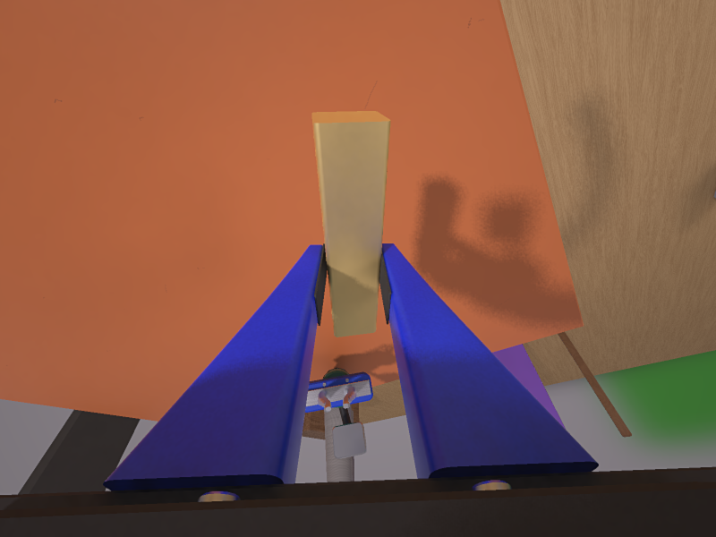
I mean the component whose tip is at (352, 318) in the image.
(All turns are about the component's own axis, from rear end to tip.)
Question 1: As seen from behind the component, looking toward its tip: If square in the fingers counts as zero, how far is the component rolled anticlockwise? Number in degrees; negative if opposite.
+6.8

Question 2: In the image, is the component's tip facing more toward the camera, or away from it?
Away

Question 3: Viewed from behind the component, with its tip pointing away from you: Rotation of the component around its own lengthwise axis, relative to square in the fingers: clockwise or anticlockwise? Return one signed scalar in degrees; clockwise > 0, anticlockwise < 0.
-6.8
